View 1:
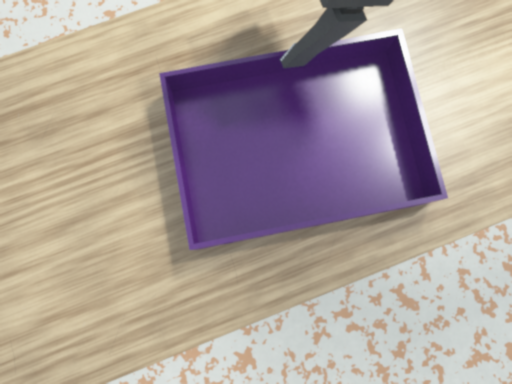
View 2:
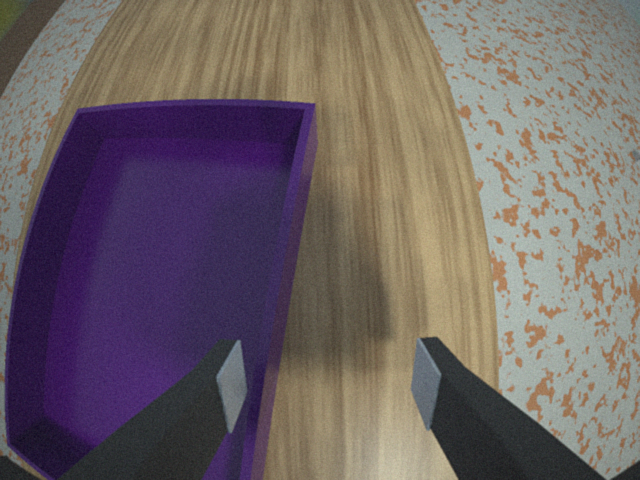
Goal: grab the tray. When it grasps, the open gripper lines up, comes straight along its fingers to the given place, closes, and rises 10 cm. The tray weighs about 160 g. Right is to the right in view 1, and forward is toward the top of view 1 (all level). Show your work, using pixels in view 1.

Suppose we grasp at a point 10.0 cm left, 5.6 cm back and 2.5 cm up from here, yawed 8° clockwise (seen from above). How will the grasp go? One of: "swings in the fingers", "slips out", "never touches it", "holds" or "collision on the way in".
Open fingertips: [144, 42] and [158, 113]
Their height above the table: 5.8 cm
Way in: clear.
Between the pads: nothing. They close 4.9 cm to the side of it.
Answer: never touches it
